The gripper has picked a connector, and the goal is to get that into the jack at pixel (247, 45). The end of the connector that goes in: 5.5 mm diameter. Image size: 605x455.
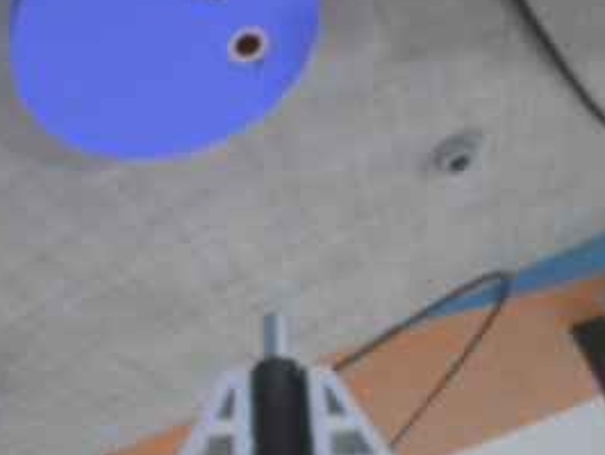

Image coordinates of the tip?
(274, 314)
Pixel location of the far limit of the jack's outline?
(252, 55)
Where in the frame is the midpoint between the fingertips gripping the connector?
(277, 378)
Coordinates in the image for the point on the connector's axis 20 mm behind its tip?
(278, 405)
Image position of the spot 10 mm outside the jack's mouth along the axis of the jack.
(263, 70)
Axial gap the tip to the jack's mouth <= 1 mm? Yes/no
no
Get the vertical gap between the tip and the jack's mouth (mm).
43
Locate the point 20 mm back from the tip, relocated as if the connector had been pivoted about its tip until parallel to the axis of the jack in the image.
(307, 396)
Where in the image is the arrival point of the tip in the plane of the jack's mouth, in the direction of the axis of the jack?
(217, 175)
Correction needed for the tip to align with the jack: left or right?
right
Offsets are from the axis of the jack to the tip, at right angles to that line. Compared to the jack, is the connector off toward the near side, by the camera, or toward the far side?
Toward the far side, 34 mm.
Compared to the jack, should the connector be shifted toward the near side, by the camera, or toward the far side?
Toward the near side, 34 mm.
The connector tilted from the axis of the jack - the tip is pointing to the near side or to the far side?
near side
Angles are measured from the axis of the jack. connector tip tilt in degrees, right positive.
19
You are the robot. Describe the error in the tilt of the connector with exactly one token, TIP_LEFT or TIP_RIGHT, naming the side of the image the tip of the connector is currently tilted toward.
TIP_RIGHT
